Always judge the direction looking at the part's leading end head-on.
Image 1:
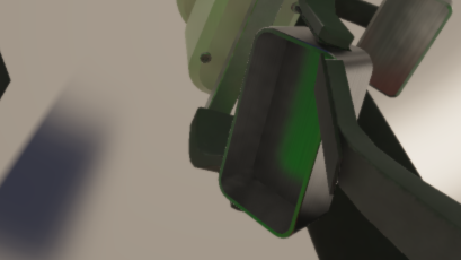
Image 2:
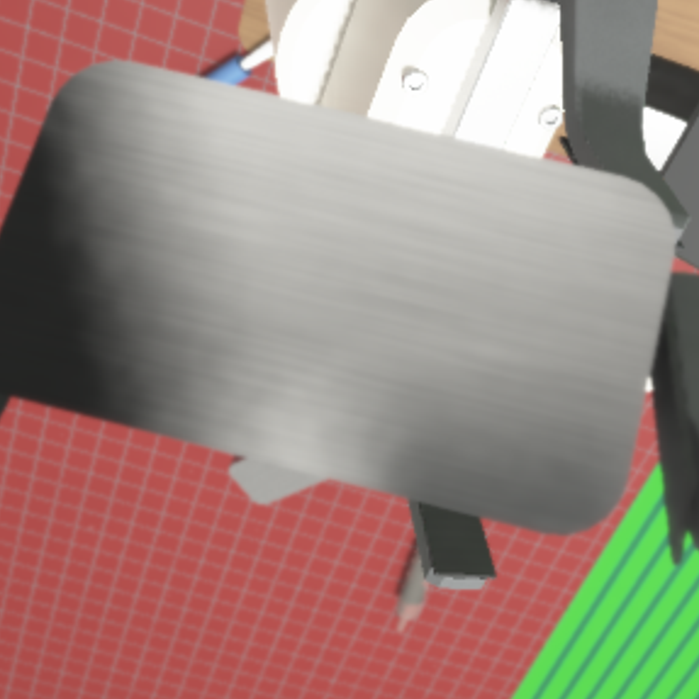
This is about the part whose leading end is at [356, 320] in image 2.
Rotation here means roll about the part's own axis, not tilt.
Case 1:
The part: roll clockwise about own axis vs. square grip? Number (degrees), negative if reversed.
-12

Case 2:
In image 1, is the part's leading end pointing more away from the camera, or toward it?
Toward

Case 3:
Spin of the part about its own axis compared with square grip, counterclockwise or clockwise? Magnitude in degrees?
Counterclockwise, 12°

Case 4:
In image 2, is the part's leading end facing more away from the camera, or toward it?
Away
